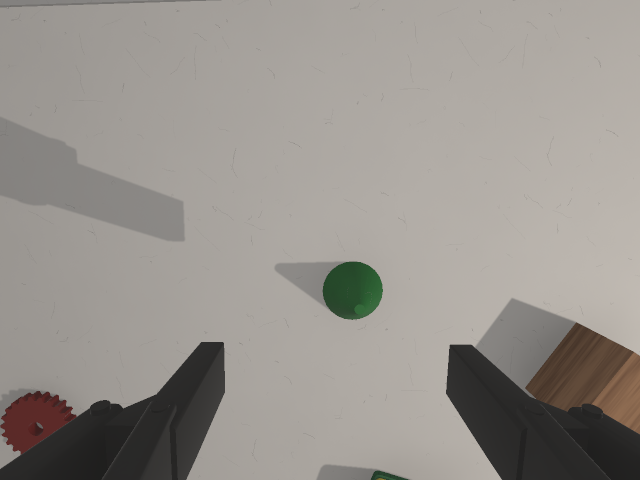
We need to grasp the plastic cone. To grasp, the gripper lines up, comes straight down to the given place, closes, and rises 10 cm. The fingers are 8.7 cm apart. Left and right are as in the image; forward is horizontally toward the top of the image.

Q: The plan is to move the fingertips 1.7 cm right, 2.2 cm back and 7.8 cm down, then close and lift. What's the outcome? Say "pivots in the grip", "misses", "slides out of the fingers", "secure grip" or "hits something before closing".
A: misses

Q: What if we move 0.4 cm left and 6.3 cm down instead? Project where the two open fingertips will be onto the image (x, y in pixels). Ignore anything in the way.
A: (245, 312) and (399, 313)

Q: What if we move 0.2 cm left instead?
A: (219, 367) and (442, 369)
